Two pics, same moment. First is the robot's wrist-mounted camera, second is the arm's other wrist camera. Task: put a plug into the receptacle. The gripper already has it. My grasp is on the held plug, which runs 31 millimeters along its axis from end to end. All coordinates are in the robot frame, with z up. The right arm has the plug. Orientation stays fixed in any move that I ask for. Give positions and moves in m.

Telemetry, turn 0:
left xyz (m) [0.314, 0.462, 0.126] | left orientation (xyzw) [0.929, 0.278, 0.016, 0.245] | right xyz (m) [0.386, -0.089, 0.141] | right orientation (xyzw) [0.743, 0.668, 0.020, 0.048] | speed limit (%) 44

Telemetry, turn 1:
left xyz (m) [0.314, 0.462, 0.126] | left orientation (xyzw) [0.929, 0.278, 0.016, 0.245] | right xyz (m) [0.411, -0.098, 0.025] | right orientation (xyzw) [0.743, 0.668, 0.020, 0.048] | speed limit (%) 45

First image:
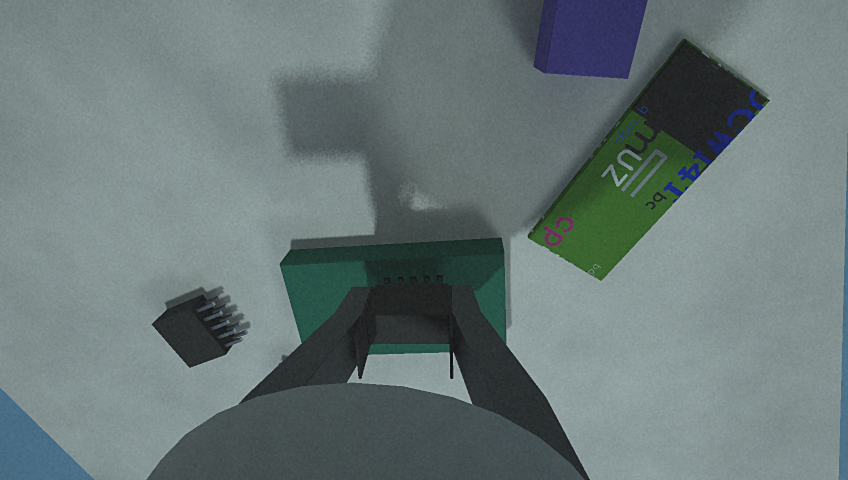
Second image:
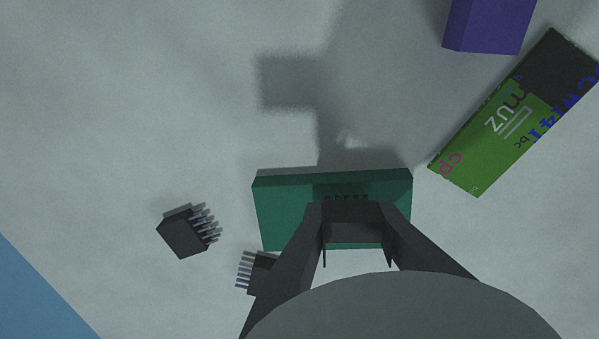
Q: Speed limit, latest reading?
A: 45%

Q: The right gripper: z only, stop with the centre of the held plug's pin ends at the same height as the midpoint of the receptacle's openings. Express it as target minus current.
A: [0.000, 0.000, -0.001]
